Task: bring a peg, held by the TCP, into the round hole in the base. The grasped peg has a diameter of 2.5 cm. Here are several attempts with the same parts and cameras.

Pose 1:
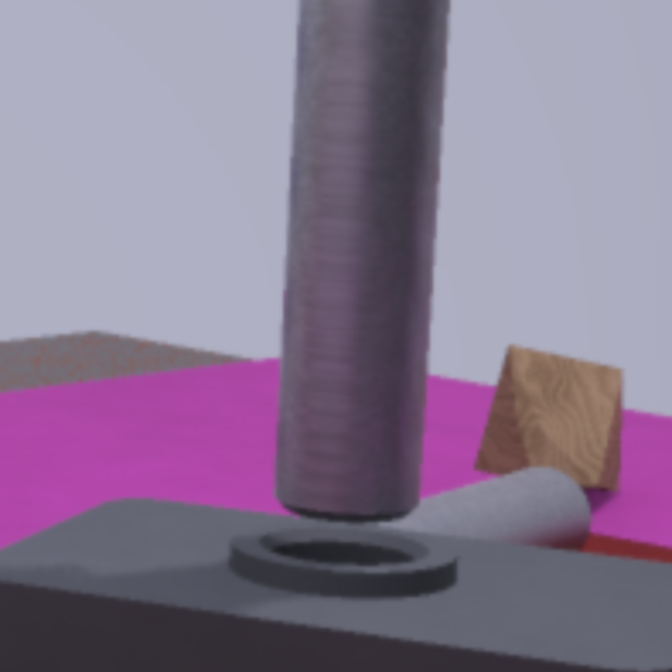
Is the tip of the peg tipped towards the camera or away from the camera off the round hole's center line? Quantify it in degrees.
0.0 degrees
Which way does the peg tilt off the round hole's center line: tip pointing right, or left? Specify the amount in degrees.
0.0 degrees

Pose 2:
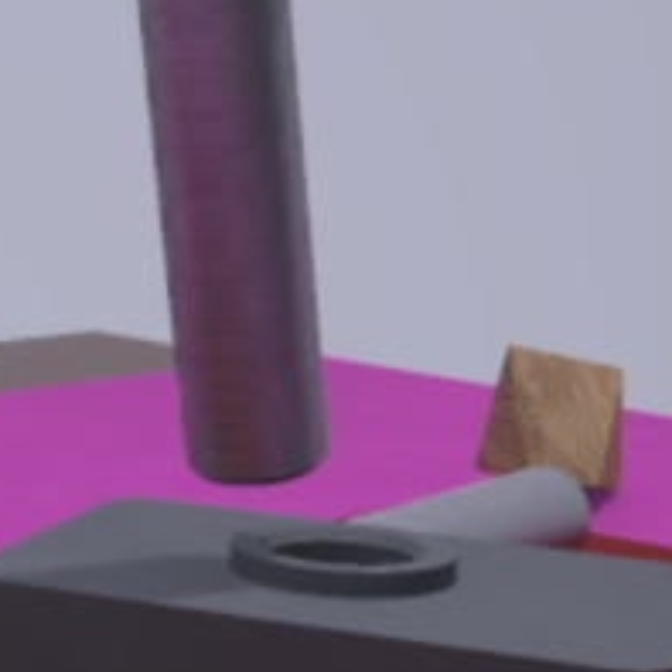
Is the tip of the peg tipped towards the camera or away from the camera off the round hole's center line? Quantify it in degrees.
away, 8.9 degrees
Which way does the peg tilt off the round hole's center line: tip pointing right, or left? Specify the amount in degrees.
right, 7.6 degrees

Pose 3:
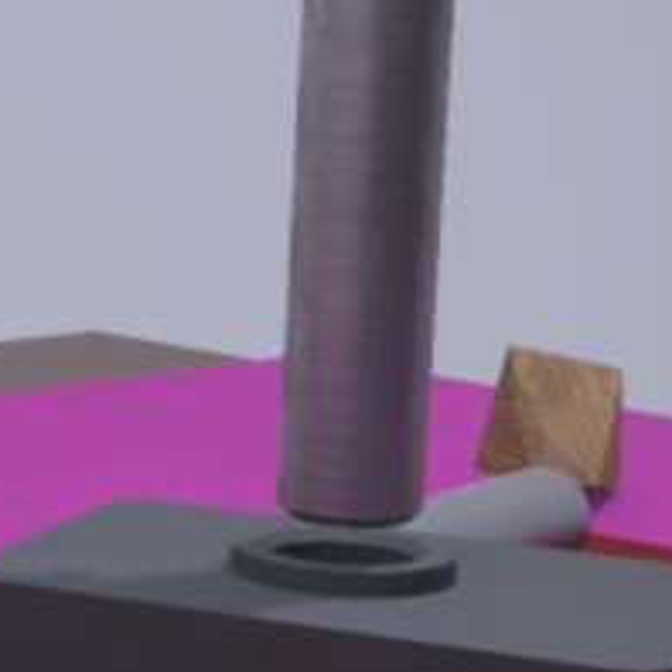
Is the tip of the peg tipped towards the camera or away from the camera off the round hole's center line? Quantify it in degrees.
0.0 degrees
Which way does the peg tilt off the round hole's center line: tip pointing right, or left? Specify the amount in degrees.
0.0 degrees
